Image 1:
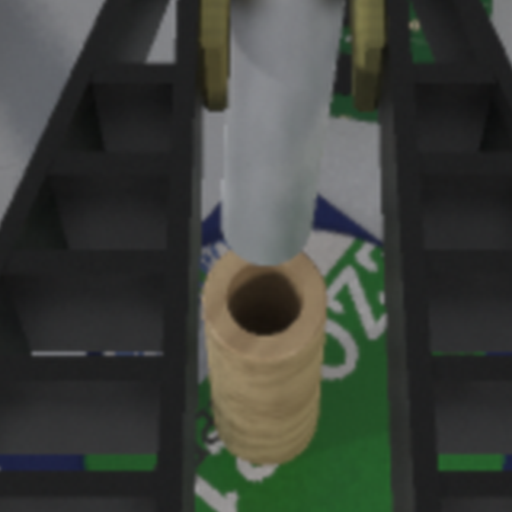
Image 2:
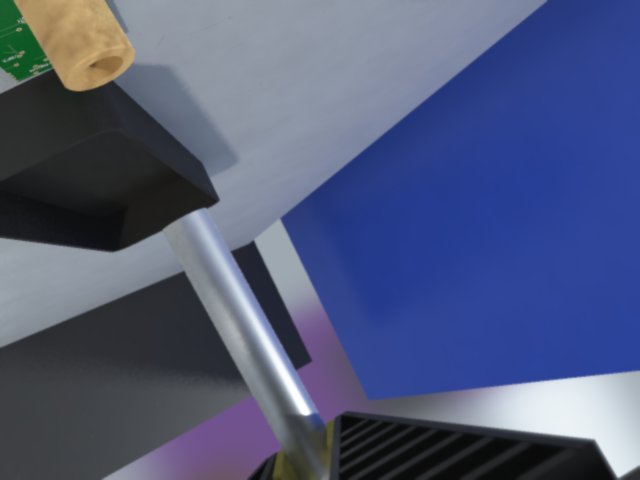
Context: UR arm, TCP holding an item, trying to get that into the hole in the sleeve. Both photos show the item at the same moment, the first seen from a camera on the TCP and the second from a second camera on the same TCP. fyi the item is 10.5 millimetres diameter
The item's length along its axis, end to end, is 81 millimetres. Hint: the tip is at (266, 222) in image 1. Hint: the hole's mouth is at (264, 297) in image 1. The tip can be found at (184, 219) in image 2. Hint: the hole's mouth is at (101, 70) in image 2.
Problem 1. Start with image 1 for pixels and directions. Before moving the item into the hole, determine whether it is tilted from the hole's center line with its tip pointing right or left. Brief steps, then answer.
Tip at (266, 222)
50 mm back along its center line: (285, 13)
If it were straight, that would be at (266, 14)
The difference has a component of 19.2 px right
At about 10.95 px/mm, that's 19.2 / 10.95 = 1.8 mm
Its back end leans asin(1.8 / 50) = 2° that way, so its tip points left
So: left
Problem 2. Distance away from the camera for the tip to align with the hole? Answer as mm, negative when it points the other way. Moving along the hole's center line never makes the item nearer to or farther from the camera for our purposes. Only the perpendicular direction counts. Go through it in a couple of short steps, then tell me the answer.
Image 1: tip at (266, 222), hole at (264, 297)
Image 2: tip at (184, 219), hole at (101, 70)
Let g be the gap along the axis, d the offset away from image 1's camera, and s the offset to the right in image 1
s ≈ 0.3 mm
In image 1 it looks 8.5 mm out along the axis: 0.33 g + 0.94 d = 8.5
In image 2 it looks 34.5 mm out along the axis: 0.93 g + 0.37 d + 0.06 s = 34.5
Solving: g = 38.9 mm, d = -4.6 mm
So: 4.6
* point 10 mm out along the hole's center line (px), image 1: (264, 272)
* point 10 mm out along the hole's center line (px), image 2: (124, 108)
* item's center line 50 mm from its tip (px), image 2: (295, 421)
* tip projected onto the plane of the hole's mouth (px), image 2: (92, 65)
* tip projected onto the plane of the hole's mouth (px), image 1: (267, 331)
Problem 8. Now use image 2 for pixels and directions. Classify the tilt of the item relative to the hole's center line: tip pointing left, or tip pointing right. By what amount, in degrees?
right, 2 degrees
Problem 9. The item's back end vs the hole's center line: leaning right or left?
left
